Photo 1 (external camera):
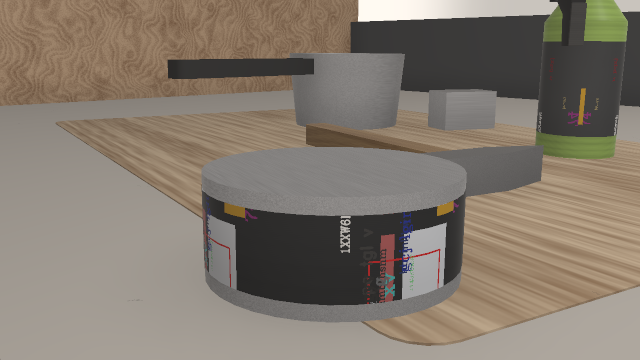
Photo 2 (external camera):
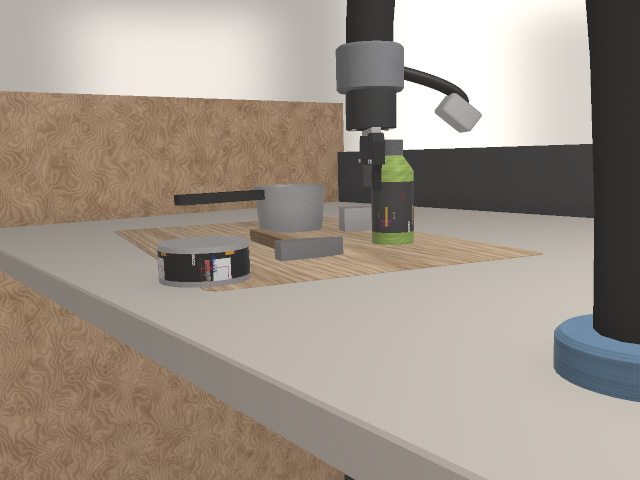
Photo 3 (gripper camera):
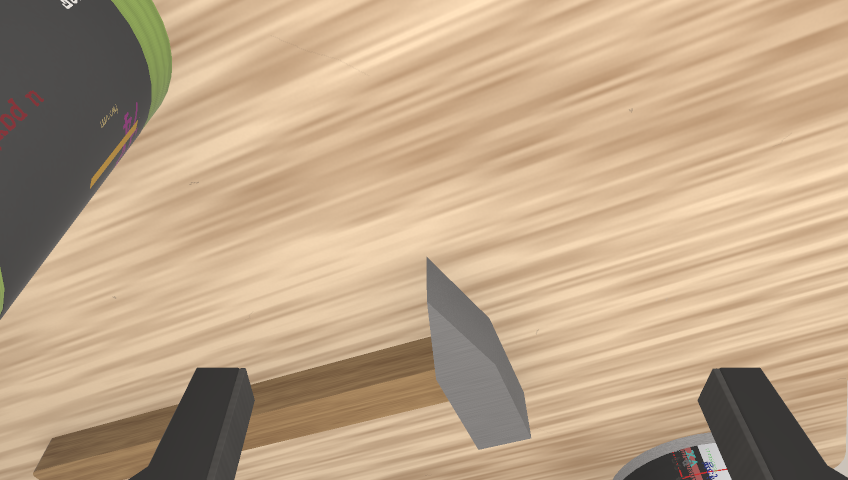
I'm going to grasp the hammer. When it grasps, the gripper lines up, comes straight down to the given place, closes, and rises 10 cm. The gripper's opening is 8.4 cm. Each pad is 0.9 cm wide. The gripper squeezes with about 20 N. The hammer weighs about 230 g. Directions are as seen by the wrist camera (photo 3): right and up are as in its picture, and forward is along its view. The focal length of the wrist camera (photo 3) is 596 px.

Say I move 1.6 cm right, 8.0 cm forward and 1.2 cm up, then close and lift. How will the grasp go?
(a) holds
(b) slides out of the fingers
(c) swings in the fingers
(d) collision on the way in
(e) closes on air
a

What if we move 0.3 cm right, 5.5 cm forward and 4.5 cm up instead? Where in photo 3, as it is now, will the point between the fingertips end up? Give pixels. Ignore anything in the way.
(469, 173)

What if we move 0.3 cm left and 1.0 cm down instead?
(462, 438)

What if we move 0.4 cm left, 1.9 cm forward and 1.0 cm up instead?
(449, 318)

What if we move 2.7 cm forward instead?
(467, 355)

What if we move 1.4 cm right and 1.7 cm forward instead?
(537, 362)

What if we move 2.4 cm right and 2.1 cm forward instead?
(576, 360)

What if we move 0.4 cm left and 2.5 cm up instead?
(457, 251)

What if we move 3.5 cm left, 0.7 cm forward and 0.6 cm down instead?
(298, 407)
